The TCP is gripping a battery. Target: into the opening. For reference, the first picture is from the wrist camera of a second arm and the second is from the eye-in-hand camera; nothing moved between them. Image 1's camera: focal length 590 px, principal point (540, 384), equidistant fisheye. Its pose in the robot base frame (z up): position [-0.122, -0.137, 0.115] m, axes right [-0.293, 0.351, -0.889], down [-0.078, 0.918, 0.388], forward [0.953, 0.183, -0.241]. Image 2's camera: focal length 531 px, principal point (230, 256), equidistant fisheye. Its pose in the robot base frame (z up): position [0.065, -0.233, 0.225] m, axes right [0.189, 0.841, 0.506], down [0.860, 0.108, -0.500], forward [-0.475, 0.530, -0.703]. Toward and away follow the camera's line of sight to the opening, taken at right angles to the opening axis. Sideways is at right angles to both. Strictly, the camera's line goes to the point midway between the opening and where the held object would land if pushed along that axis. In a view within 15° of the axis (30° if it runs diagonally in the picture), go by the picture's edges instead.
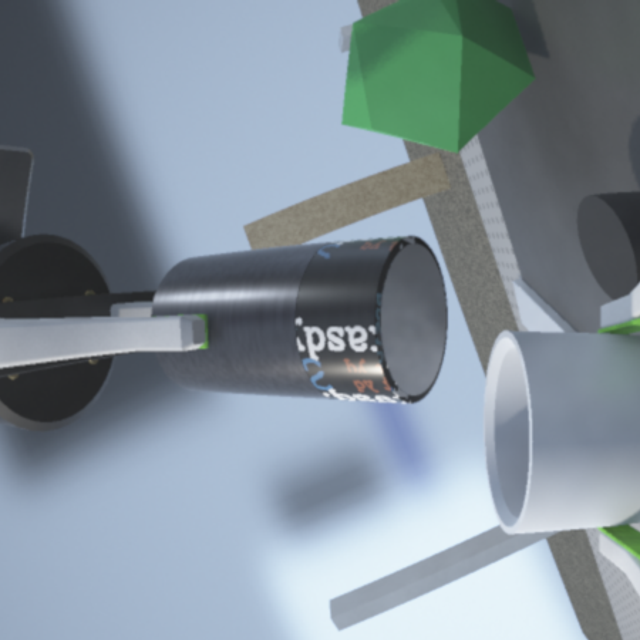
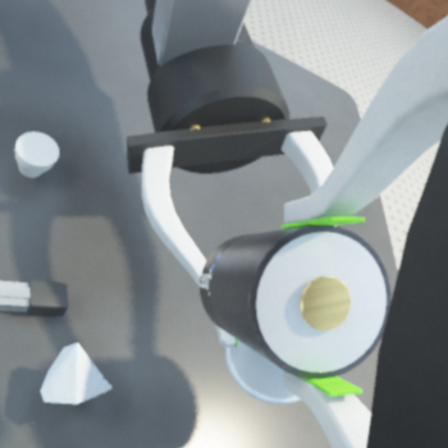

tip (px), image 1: (417, 319)
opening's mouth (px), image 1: (503, 432)
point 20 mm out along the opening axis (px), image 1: (408, 434)
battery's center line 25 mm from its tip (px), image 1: (313, 320)
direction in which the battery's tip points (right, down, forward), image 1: [0.97, 0.03, -0.23]
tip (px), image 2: (250, 286)
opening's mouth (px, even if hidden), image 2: (304, 310)
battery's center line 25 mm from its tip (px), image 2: (273, 291)
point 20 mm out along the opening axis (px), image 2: (320, 284)
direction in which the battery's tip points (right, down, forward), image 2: [-0.22, 0.00, 0.98]
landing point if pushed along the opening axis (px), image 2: (241, 310)
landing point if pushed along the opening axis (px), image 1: (509, 321)
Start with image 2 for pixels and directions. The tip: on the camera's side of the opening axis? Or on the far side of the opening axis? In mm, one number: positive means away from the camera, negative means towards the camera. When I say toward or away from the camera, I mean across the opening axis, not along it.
-11.6
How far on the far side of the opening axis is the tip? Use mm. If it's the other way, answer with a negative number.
-11.6
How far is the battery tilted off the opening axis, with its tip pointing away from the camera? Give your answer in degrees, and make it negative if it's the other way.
25
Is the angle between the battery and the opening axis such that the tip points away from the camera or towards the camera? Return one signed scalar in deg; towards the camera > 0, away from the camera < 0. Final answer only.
-25
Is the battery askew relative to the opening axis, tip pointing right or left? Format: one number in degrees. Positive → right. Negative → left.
-18
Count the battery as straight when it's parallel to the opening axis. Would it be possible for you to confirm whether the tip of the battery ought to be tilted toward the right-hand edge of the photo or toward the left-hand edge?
It ought to be tilted toward the right-hand edge.
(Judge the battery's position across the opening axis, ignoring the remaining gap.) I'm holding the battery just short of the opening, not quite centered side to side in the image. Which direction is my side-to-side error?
Leftward.
